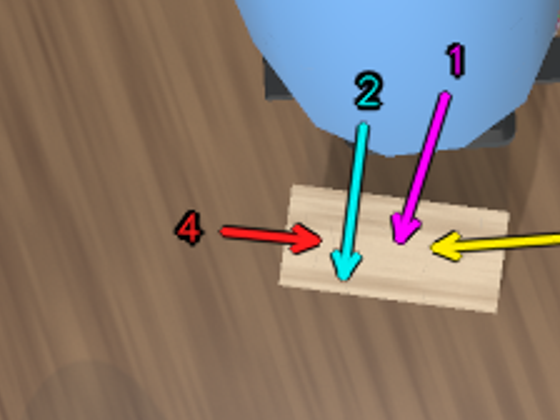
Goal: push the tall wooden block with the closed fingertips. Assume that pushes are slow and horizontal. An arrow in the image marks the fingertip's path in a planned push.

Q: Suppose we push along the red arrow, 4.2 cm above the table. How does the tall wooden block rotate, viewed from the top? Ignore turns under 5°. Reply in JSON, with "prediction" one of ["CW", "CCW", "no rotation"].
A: {"prediction": "no rotation"}
